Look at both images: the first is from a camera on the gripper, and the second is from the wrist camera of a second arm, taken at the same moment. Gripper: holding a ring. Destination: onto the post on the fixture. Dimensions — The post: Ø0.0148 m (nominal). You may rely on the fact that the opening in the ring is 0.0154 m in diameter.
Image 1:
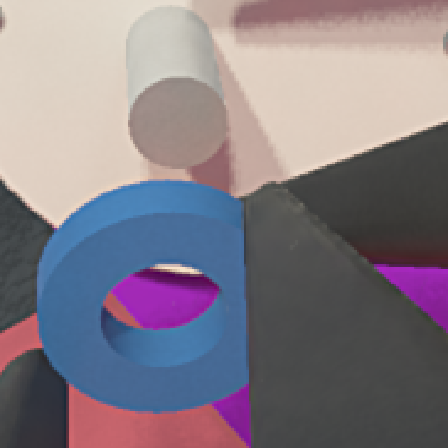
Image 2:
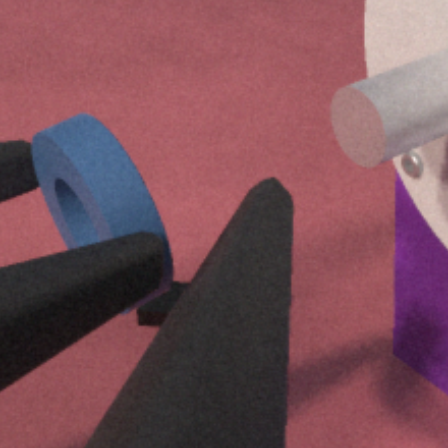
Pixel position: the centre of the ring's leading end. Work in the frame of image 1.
(159, 281)

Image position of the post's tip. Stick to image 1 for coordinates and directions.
(178, 123)

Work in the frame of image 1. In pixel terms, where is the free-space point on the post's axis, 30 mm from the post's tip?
(188, 210)

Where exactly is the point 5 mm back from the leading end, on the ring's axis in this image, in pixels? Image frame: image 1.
(163, 305)

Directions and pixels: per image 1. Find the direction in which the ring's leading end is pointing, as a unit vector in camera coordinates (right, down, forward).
[-0.08, -0.54, 0.84]

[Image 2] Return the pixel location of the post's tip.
(357, 127)

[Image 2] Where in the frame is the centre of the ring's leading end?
(122, 202)

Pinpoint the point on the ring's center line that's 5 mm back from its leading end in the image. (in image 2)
(93, 217)

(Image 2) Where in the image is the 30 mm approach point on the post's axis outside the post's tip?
(212, 186)

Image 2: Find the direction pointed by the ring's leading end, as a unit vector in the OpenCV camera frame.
[0.78, -0.38, 0.50]

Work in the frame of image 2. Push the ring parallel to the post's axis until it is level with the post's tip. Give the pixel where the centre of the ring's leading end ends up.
(337, 117)

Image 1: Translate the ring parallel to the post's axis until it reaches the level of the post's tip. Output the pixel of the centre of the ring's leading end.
(149, 145)

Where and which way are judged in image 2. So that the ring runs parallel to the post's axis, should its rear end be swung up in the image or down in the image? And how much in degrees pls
Up, 5 degrees

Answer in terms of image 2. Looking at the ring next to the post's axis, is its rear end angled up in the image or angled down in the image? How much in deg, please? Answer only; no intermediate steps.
Down, 5 degrees

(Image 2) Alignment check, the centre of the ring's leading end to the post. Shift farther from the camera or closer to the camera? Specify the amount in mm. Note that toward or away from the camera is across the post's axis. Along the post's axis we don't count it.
Closer, 4.8 mm

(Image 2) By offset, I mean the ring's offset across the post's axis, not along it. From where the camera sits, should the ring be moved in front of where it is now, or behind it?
in front

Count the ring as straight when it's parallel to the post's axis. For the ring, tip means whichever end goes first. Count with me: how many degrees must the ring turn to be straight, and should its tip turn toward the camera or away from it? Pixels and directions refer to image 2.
7 degrees, away from the camera.
